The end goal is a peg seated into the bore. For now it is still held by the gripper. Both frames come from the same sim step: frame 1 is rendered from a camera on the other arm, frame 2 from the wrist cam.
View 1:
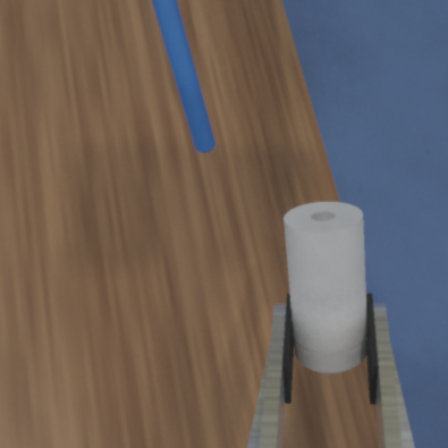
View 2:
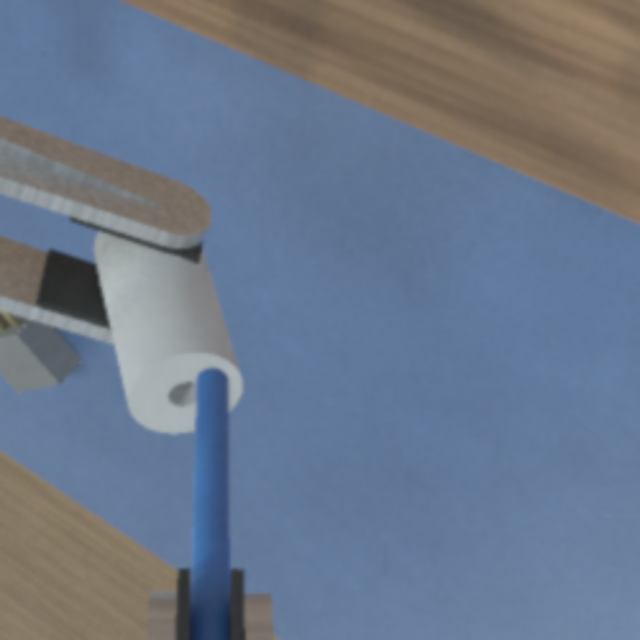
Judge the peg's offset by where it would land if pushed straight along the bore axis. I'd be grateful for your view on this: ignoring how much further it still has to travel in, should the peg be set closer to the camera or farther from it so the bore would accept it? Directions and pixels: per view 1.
farther
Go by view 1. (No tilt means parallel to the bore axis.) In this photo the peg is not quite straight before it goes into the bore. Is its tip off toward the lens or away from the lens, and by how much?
Away from the lens, 14°
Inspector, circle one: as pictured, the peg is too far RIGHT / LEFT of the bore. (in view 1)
Left
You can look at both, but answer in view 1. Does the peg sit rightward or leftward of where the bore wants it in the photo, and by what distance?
Leftward, 22 mm
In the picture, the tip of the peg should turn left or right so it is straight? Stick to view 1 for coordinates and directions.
left
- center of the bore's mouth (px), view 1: (323, 216)
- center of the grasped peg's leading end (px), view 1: (206, 149)
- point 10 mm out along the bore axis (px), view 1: (320, 171)
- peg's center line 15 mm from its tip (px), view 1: (186, 77)
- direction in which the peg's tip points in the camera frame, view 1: [0.16, 0.81, 0.57]
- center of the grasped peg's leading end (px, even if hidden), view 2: (212, 377)
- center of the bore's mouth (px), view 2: (185, 394)
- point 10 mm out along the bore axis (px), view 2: (199, 446)
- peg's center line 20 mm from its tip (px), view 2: (211, 484)
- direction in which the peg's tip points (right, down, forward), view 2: [0.03, -0.59, 0.80]
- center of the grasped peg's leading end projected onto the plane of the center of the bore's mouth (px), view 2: (184, 278)
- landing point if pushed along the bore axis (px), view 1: (217, 236)
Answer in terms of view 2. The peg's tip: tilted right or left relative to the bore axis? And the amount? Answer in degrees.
10° right
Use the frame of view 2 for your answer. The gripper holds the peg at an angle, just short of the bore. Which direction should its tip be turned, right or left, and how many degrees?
Left, 10 degrees
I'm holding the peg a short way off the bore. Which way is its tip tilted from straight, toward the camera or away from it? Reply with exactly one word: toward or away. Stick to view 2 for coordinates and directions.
away
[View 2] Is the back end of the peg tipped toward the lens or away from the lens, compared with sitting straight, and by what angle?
Toward the lens, 12°
